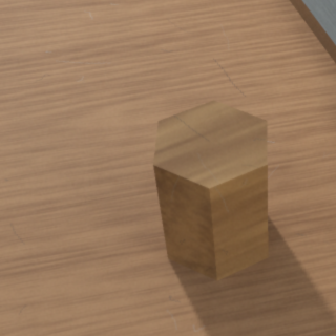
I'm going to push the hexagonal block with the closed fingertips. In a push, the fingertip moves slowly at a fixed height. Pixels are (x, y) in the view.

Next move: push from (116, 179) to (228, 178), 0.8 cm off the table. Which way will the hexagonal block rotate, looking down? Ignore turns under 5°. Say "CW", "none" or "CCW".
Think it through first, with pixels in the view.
In the view, it goes mostly right.
The center of mass is at (215, 192). Projected to the push's height, it's at (217, 219).
The push's line passes above the center of mass.
Pushing right, above the center of mass, turns it clockwise.
Answer: CW
